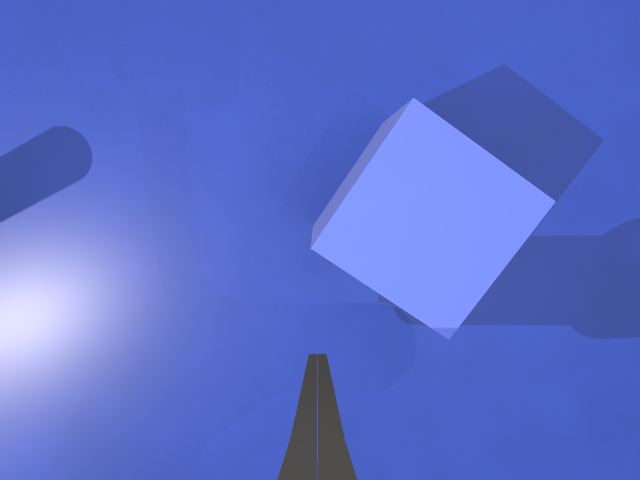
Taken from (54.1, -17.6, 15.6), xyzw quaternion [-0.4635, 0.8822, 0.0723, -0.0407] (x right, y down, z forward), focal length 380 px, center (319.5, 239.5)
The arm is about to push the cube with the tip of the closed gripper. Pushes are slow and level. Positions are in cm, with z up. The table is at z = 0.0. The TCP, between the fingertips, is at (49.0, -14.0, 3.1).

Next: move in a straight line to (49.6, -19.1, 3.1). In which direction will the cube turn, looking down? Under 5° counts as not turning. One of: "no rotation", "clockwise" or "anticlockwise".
anticlockwise
